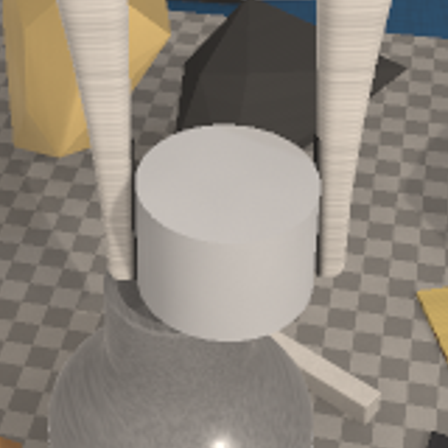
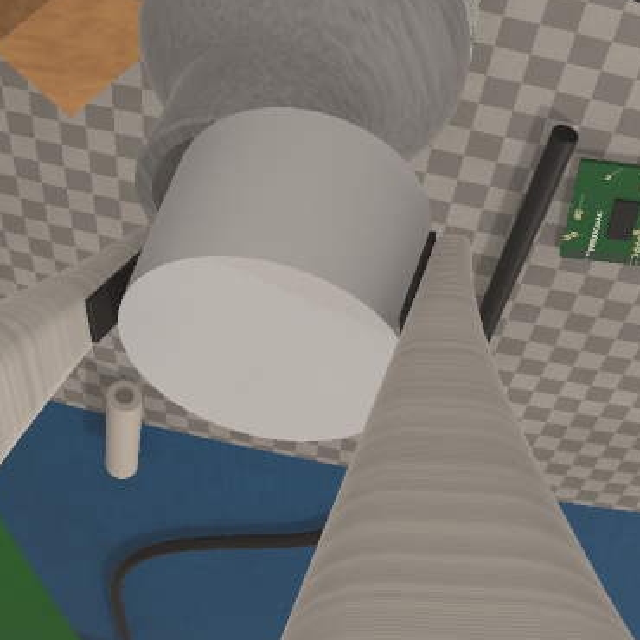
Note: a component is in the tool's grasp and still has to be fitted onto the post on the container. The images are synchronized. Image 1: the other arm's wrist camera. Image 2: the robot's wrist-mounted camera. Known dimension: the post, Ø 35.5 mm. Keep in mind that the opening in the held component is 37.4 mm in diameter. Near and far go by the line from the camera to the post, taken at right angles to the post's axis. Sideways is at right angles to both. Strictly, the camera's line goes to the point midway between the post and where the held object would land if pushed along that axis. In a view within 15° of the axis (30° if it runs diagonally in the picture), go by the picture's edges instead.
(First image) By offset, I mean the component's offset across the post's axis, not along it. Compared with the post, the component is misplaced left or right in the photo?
Right
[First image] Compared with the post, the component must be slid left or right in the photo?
Left
